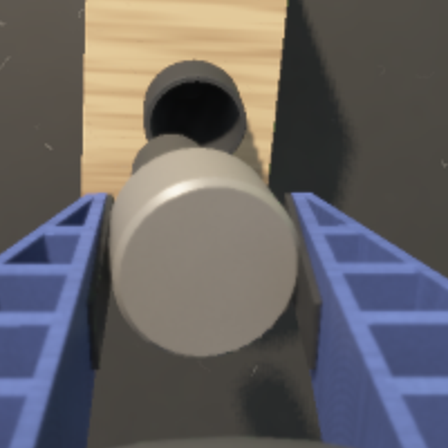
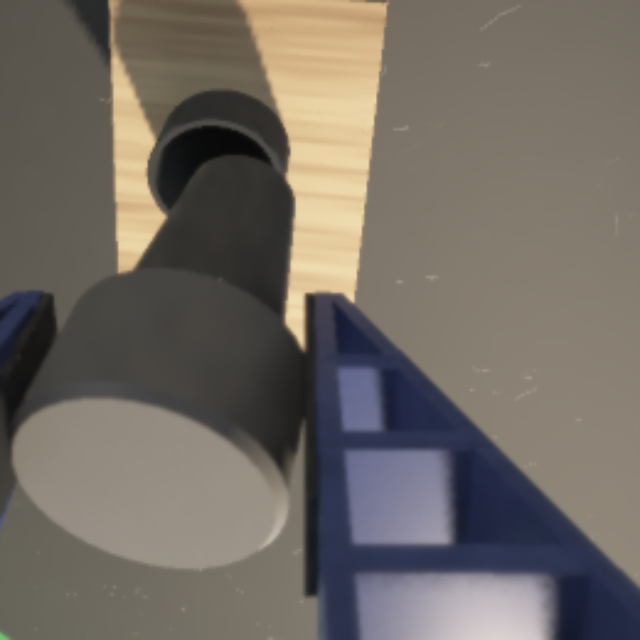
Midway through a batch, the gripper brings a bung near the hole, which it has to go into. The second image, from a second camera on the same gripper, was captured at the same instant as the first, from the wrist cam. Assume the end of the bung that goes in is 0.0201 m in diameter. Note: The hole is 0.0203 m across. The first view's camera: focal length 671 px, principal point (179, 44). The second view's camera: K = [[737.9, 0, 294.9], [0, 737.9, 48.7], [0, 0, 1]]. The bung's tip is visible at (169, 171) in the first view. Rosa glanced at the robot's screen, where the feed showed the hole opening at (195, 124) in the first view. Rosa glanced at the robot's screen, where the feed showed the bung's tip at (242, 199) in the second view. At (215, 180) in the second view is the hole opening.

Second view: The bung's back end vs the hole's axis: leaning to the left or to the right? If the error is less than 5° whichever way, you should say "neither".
neither
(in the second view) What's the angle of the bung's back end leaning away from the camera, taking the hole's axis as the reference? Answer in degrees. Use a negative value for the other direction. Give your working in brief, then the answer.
If it were straight, the bung would be seen about 33° from end-on
It's seen about 42° from end-on
Its back end leans 42 - 33 = 9° further from the camera, so its tip points nearer to the camera
Final answer: 9
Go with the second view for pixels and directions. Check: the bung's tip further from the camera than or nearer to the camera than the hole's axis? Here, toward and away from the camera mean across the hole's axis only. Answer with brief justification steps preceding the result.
The second view: tip at (242, 199), hole at (215, 180)
The first view: tip at (169, 171), hole at (195, 124)
Let g be the gap along the axis, d the offset away from the second view's camera, and s the offset to the right in the second view
s ≈ 4.8 mm
In the second view it looks 1.5 mm out along the axis: 0.54 g + 0.84 d - 0.03 s = 1.5
In the first view it looks 8.6 mm out along the axis: 0.4 g - 0.83 d - 0.38 s = 8.6
Solving: g = 12.9 mm, d = -6.3 mm
Final answer: Nearer
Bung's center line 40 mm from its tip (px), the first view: (206, 263)
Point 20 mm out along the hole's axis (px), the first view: (202, 164)
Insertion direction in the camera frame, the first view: [-0.05, -0.28, 0.96]
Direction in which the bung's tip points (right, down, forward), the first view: [-0.15, -0.16, 0.98]
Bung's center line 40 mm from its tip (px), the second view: (152, 460)
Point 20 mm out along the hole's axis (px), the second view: (192, 255)
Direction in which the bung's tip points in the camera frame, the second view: [0.16, -0.47, 0.87]
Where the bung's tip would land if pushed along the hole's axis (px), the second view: (252, 155)
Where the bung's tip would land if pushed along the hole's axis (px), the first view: (167, 144)
